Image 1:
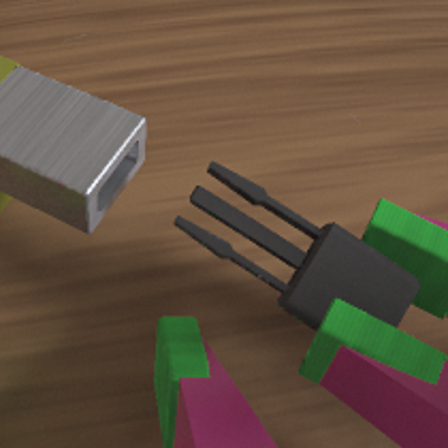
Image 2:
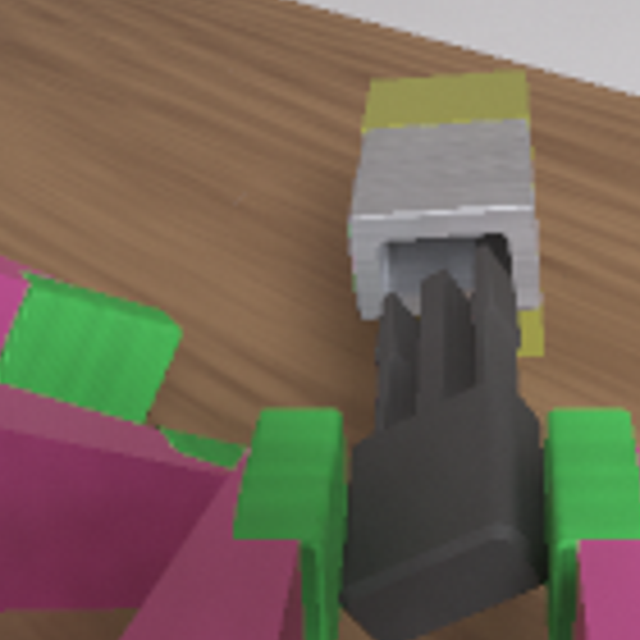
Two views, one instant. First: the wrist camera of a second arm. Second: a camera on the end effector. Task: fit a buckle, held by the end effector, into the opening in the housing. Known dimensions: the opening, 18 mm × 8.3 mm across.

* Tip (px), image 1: (192, 193)
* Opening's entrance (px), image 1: (118, 176)
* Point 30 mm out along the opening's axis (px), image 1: (241, 234)
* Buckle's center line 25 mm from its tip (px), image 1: (293, 257)
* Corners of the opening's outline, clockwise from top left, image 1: (138, 137), (138, 161), (97, 215), (96, 193)
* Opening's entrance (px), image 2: (445, 264)
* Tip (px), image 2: (448, 290)
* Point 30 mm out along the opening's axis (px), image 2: (439, 370)
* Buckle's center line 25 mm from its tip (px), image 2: (446, 422)
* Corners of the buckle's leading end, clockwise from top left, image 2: (382, 296), (485, 244), (515, 284), (413, 334)
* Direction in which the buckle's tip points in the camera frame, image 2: [-0.01, -0.63, 0.78]
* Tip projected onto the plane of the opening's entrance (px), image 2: (451, 234)
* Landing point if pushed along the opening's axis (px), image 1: (121, 160)
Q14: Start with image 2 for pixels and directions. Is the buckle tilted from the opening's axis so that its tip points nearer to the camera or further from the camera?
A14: Nearer
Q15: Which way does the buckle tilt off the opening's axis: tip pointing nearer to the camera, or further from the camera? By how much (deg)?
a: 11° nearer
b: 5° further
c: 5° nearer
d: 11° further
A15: a
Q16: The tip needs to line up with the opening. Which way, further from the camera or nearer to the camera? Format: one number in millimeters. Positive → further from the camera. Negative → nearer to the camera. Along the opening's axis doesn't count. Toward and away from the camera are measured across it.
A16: 4
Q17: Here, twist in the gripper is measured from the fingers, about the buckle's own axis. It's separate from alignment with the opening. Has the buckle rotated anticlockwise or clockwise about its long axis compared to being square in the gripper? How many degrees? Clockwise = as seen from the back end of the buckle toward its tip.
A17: 31° anticlockwise
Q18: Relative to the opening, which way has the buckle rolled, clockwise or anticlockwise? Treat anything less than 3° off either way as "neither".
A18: Anticlockwise
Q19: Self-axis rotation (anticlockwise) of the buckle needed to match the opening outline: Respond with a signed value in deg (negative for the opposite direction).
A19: -27
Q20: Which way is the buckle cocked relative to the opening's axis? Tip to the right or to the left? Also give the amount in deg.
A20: 1° left
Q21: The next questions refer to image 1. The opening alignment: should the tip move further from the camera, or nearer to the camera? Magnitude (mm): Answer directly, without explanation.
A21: 3 mm further
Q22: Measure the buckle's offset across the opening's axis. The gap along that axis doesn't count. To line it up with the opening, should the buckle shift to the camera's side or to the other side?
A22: the other side
